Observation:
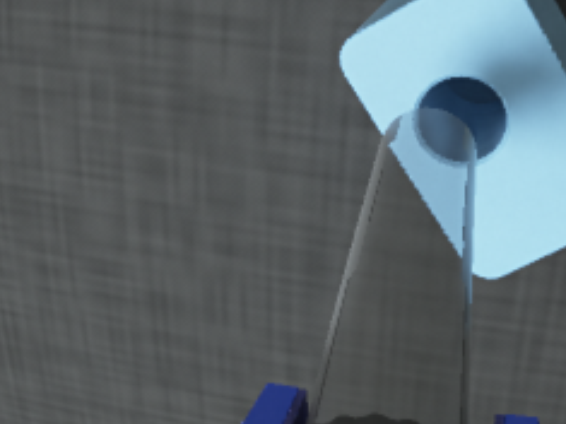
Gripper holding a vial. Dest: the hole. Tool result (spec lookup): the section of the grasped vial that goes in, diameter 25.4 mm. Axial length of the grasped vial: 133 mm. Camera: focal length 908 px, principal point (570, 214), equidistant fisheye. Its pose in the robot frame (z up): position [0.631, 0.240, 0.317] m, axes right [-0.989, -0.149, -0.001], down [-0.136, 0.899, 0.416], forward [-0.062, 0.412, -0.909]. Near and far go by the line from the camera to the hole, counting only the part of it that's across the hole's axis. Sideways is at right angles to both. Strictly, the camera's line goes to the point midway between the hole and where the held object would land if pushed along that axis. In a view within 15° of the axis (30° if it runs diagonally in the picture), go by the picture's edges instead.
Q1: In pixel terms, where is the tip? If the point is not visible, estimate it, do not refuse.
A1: (428, 151)

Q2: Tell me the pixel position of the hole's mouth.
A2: (461, 121)

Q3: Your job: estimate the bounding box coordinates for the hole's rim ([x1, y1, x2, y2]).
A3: [416, 77, 506, 163]

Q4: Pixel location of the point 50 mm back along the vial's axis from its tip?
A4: (413, 245)

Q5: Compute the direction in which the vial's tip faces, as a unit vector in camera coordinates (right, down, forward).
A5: [-0.08, -0.46, 0.89]

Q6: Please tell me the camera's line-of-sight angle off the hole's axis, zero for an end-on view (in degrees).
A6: 20°

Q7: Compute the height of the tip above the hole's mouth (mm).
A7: 31.4 mm

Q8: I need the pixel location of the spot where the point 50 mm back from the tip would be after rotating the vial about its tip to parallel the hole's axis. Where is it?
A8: (394, 235)

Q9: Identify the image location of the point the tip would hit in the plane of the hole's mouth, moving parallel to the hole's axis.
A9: (444, 113)

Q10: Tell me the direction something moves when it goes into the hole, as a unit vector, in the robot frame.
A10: [0.00, 0.00, -1.00]

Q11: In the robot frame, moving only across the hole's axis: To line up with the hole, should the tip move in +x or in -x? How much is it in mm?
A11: -x, 5.4 mm

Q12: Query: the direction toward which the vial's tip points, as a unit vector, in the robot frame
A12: [0.08, -0.03, -1.00]

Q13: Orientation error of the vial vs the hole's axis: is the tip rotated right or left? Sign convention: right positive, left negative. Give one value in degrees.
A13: -5

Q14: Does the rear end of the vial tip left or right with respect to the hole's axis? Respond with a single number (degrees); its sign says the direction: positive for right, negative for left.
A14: 5

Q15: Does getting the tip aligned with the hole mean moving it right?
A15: Yes

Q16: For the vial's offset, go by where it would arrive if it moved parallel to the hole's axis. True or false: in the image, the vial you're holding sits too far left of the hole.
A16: True
